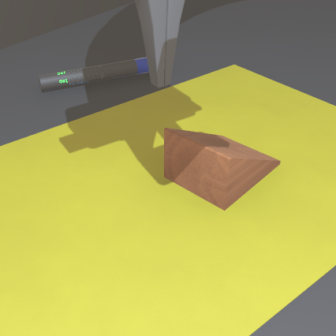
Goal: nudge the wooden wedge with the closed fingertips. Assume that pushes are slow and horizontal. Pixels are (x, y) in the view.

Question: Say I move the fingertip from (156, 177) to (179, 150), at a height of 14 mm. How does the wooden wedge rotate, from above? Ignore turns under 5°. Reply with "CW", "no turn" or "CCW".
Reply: CW
